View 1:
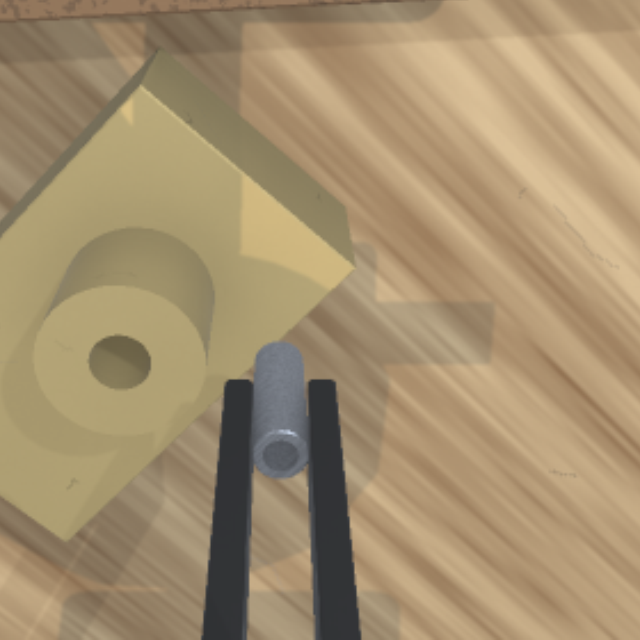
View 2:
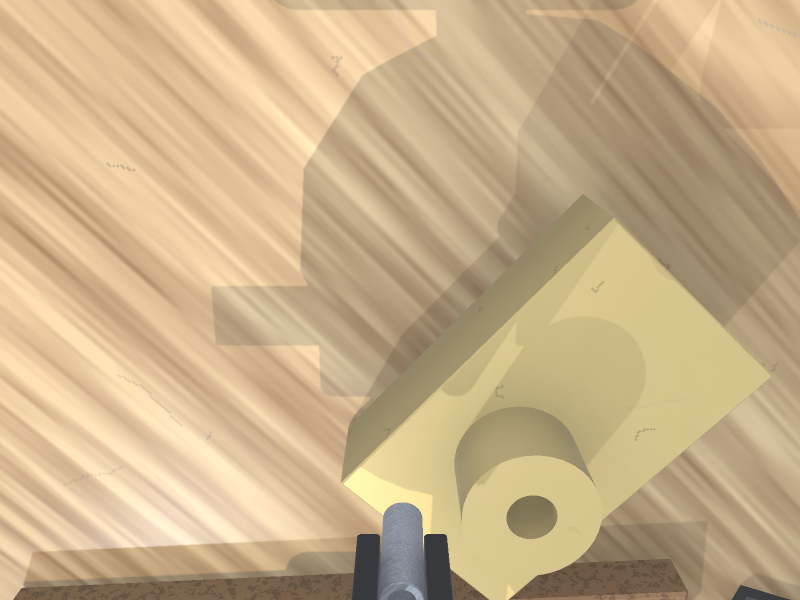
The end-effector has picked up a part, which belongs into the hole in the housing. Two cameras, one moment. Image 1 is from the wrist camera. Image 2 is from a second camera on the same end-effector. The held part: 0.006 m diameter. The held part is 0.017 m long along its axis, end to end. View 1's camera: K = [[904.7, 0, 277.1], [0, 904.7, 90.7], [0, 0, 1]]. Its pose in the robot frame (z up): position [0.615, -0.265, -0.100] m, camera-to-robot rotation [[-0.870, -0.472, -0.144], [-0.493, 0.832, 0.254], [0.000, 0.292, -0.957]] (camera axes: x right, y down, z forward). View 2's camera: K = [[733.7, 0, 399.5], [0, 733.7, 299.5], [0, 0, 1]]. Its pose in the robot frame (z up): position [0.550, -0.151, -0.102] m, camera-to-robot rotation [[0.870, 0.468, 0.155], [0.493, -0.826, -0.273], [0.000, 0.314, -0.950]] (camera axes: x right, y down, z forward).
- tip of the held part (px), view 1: [278, 362]
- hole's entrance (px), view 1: [119, 362]
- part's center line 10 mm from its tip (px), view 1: [279, 412]
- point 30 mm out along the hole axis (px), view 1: [65, 551]
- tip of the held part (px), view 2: [402, 519]
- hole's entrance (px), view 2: [531, 517]
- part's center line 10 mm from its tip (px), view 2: [402, 563]
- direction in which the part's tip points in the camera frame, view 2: [0.01, -0.33, 0.94]
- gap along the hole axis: 0.2 mm
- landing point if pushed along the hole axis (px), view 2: [402, 518]
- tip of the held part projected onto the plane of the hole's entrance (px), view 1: [278, 361]
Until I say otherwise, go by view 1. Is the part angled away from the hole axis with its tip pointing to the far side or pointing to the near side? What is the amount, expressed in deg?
far side, 1.3 deg
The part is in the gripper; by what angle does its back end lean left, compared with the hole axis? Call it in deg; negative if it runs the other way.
-0.3
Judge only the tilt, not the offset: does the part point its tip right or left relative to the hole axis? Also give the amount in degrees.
left, 0.3 deg
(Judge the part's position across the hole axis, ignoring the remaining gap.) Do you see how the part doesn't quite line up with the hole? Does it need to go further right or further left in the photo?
It needs to go further left.
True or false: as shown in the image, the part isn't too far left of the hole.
True
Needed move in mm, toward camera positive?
-3.0 mm
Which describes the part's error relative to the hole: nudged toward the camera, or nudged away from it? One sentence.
It's nudged toward the camera.
